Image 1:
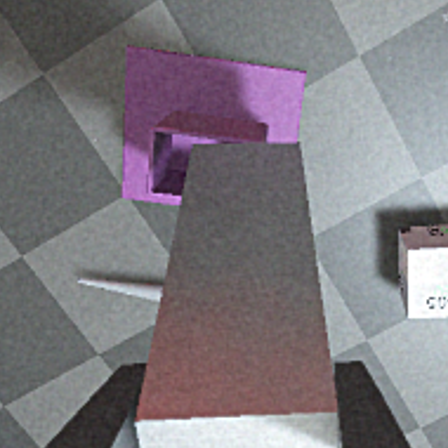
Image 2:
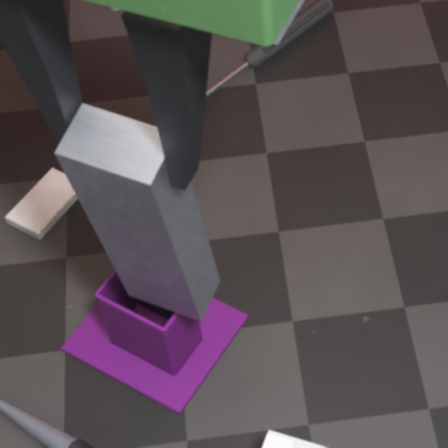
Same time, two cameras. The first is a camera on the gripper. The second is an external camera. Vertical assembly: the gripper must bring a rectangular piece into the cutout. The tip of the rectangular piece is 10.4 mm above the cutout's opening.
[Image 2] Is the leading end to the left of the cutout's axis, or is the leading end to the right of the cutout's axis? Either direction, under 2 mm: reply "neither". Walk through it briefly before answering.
Leading end at [174, 287], cutout at [144, 292]
Gap along the axis ≈ 10.4 mm
Pushed straight in, it lands at [177, 301]
Its miss has a component of 30.4 px to the right
Scale that way ≈ 2.33 px/mm
Offset = 30.4 / 2.33 = 13.0 mm
Answer: Right
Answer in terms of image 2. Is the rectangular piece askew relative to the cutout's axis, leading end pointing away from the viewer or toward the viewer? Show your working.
If it were straight, the rectangular piece would be seen about 35° from end-on
It's seen about 24° from end-on
Its rear end leans 35 - 24 = 11° toward the viewer, so its leading end points away from the viewer
Answer: Away
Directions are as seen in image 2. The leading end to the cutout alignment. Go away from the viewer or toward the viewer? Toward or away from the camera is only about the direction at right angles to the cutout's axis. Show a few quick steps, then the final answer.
Image 2: leading end at [174, 287], cutout at [144, 292]
Image 1: leading end at [248, 172], cutout at [204, 169]
Let g be the gap along the axis, d the offset away from image 2's camera, and s the offset to the right in image 2
s ≈ 13.0 mm
In image 2 it looks -1.3 mm out along the axis: 0.57 g + 0.82 d - 0.02 s = -1.3
In image 1 it looks 12.2 mm across the axis (right is positive): -0.95 d + 0.31 s = 12.2
Solving: g = 10.5 mm, d = -8.6 mm
Answer: Away
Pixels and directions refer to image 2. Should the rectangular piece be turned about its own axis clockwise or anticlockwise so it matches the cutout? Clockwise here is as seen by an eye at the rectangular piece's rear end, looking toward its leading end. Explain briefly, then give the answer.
Across its leading end, its midline runs from [138, 275] to [211, 301]
Matched to the cutout, that would run from [141, 270] to [208, 305]
So it's rolled about 8° anticlockwise
Answer: Clockwise
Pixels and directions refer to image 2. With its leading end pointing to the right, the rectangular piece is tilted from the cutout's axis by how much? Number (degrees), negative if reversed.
+4
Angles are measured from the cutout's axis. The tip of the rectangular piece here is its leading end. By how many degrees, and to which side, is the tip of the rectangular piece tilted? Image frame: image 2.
4° to the right
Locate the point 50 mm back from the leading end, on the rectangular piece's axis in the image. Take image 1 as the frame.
[246, 250]
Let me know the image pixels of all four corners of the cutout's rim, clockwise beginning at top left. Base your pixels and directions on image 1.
[154, 131], [259, 145], [252, 205], [151, 192]
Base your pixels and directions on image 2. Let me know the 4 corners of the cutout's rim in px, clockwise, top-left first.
[126, 259], [190, 291], [163, 327], [97, 293]
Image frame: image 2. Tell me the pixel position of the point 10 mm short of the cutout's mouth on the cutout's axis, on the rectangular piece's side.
[140, 279]
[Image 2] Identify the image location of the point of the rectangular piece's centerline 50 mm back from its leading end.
[154, 238]
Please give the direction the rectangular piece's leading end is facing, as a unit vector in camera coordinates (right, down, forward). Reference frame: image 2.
[0.06, 0.46, 0.89]
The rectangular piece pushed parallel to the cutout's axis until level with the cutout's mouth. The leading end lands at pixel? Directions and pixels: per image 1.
[250, 165]
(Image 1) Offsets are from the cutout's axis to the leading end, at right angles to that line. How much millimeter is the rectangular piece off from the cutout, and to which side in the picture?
15.5 mm to the right
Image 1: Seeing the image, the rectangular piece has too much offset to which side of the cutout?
The right
